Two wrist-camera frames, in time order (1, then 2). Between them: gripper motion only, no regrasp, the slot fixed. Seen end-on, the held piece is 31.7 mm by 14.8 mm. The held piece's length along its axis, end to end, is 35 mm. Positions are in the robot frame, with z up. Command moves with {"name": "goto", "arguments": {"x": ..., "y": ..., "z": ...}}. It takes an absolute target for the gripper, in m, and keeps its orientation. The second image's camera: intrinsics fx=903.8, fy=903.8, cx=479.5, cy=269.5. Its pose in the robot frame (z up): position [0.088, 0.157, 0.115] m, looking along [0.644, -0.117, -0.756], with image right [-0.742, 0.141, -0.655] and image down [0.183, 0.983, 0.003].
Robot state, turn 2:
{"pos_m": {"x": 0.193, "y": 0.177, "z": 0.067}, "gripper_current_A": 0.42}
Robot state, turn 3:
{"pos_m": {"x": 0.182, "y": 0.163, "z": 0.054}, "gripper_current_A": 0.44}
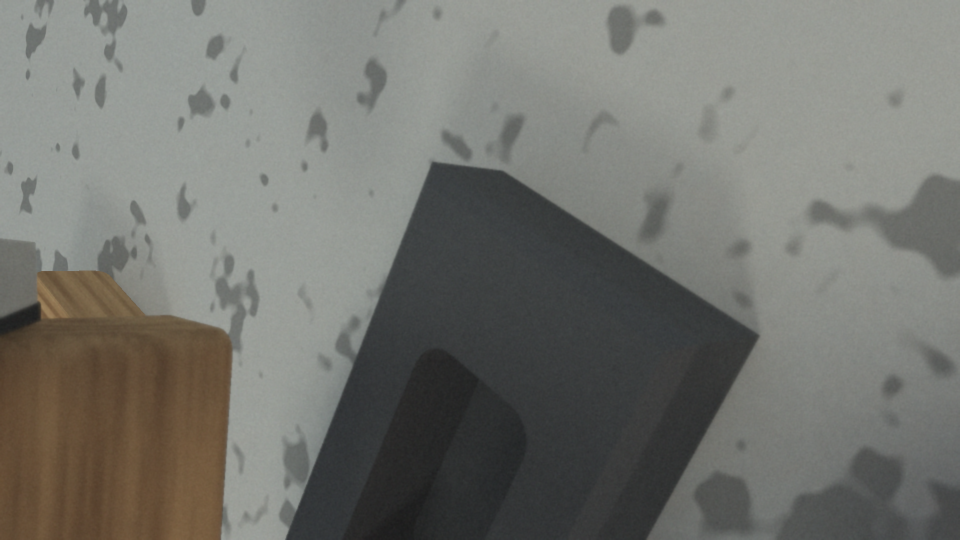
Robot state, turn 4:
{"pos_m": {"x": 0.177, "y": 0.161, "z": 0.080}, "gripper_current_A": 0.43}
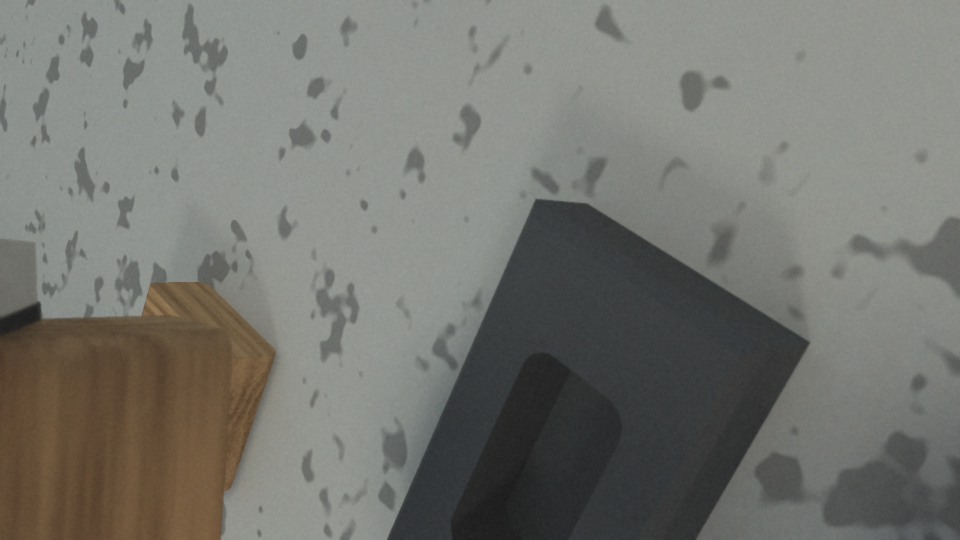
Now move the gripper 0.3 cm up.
{"name": "goto", "arguments": {"x": 0.177, "y": 0.161, "z": 0.083}}
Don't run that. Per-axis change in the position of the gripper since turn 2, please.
{"x": -0.016, "y": -0.016, "z": 0.013}
